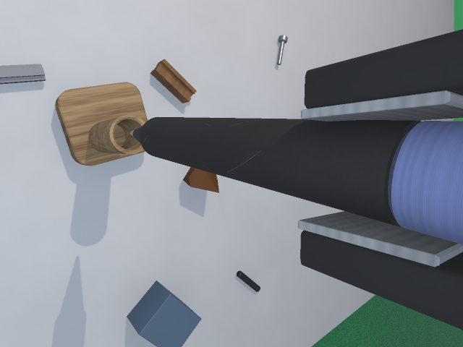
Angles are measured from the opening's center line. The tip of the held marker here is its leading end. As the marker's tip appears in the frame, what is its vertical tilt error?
Tip tilted up
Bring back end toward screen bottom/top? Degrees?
Toward screen top, 5.1°
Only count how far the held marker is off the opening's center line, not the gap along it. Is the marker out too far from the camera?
No
